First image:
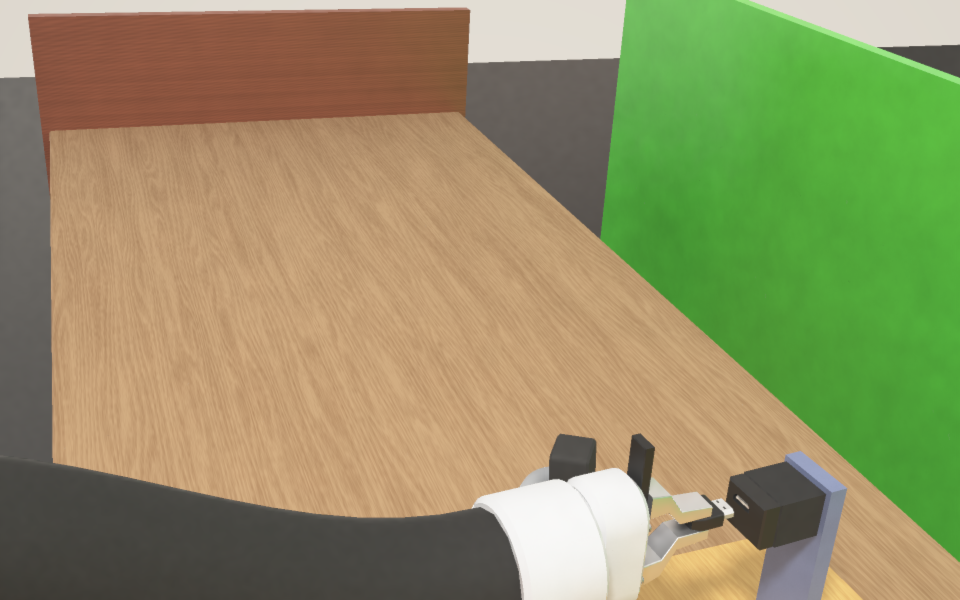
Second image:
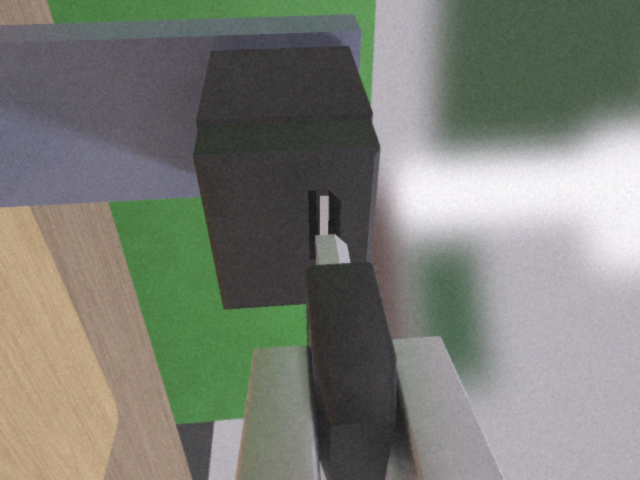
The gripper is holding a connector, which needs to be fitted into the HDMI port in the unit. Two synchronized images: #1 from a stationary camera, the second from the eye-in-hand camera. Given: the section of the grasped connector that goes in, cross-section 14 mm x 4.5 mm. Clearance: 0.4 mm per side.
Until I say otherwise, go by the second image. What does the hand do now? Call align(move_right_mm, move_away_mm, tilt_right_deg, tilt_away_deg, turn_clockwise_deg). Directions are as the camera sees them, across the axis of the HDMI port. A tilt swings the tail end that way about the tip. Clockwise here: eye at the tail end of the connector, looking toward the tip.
align(0.0, 0.0, 0, 0, 0)
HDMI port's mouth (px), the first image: [741, 502]
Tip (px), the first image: [726, 506]
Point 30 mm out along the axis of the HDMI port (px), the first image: [697, 514]
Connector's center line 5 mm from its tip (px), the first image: [719, 508]
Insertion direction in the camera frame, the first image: [0.91, -0.14, 0.40]
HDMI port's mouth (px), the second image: [324, 226]
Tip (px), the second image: [330, 268]
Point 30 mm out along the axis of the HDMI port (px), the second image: [347, 384]
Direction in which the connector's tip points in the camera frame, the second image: [-0.09, -0.66, 0.75]
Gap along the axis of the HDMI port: 10.1 mm
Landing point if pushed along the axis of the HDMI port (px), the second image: [324, 226]
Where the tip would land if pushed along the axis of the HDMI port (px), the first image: [741, 502]
